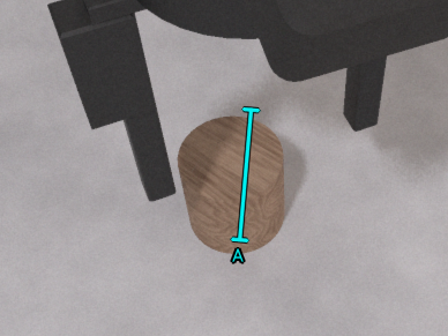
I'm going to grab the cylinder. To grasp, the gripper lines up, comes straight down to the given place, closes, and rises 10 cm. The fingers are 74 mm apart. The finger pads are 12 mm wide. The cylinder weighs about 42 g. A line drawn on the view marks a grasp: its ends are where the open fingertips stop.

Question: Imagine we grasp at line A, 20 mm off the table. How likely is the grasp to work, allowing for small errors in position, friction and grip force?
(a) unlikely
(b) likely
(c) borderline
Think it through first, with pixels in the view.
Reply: Open fingertips: (239, 239) and (251, 109)
Way in: clear.
The fingers overlap it by 24 mm from their tips.
Width at the pads: 44 mm
Once gripped, the pads press on it head-on.
Weight: about 42 g
Center of mass: (233, 186), 5 mm horizontally from the middle of where it's gripped
The pads can hold that.
Answer: b
